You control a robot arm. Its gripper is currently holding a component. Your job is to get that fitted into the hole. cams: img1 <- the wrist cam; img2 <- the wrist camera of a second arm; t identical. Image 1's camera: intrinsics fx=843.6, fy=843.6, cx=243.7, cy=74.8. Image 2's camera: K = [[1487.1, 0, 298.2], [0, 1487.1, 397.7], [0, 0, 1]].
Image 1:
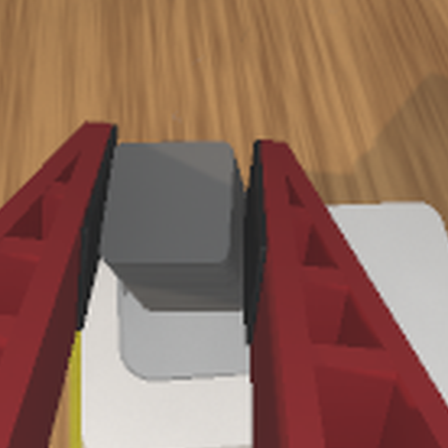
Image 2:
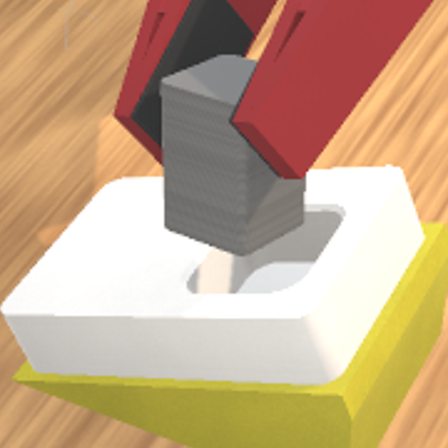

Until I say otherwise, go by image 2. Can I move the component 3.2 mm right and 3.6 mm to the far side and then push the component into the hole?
No. Swing the component's rear end 21° left, pivoting on its leading end. Twist it 10° counterclockwise, as seen from its rear end. Then make that move, and guide it straight in.
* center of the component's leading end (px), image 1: (197, 256)
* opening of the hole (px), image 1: (195, 305)
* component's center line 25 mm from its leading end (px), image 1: (172, 208)
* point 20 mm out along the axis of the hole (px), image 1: (204, 244)
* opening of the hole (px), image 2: (262, 247)
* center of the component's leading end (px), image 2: (234, 224)
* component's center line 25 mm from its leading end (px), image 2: (235, 99)
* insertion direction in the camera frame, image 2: [0.32, 0.75, 0.58]
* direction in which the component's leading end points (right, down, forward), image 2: [-0.03, 0.85, 0.53]
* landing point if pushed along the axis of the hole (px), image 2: (250, 262)
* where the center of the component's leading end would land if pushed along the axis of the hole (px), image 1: (193, 282)
